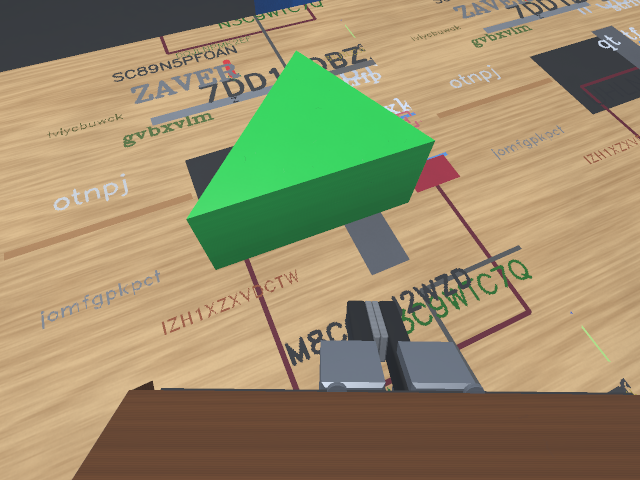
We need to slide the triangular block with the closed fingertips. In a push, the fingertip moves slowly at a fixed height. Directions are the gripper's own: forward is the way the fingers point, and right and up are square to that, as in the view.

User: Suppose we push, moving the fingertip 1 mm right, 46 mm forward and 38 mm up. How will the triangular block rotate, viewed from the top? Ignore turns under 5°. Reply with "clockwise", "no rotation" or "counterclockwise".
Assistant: counterclockwise
